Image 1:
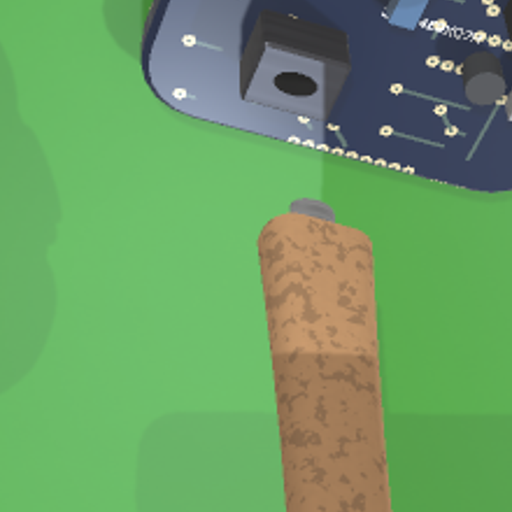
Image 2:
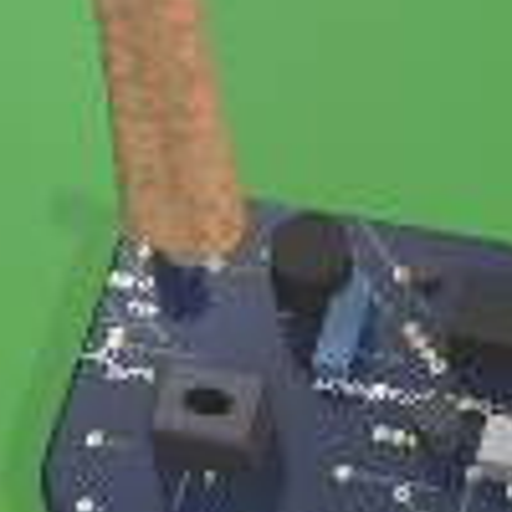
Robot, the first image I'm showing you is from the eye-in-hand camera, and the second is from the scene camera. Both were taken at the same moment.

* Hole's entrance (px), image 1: x=295, y=84
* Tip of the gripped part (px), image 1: x=311, y=209
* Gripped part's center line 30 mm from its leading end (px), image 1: x=334, y=455
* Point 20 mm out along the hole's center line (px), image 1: x=305, y=211
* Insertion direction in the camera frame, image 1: [-0.08, -0.68, 0.73]
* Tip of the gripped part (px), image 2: x=188, y=254
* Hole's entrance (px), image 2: x=207, y=401
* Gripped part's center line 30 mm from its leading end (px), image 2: x=152, y=43
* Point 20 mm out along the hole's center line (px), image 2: x=184, y=277
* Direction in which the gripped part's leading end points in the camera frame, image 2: [0.02, 0.59, 0.80]
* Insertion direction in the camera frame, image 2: [0.03, 0.59, 0.80]
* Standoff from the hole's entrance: 21.3 mm
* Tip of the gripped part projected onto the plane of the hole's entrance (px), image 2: x=212, y=387
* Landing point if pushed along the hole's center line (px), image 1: x=301, y=73
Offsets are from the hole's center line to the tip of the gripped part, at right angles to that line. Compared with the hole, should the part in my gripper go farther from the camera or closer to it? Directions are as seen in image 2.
It should go closer to the camera.
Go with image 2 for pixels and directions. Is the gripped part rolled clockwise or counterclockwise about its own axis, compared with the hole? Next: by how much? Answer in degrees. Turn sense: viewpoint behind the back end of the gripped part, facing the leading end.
Clockwise, 2 degrees
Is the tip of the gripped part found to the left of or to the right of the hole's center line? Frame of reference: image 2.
Right
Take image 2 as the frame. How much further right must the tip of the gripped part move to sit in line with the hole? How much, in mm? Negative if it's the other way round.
-0.6
